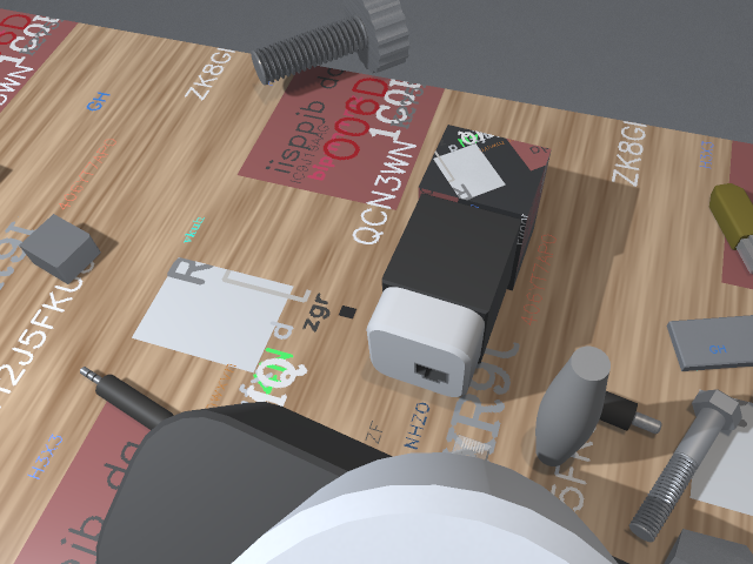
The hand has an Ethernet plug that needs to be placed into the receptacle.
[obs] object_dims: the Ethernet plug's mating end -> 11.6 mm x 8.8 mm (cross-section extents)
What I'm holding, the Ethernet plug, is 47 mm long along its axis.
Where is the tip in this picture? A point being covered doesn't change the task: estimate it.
(473, 442)
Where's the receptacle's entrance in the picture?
(431, 373)
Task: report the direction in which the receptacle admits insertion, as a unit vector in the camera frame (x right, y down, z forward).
[0.37, -0.79, 0.50]
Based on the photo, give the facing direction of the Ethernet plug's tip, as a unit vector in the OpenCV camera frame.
[0.33, -0.83, 0.45]
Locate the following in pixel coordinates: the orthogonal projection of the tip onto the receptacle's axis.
(408, 431)
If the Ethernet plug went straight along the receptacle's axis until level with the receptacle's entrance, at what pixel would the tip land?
(494, 379)
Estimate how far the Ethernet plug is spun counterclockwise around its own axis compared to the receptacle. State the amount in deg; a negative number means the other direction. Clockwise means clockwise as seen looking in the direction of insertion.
-7
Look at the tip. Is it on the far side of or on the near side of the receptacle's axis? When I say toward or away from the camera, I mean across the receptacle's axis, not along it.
Near side
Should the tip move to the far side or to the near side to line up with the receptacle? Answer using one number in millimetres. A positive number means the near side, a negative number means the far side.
-13.8
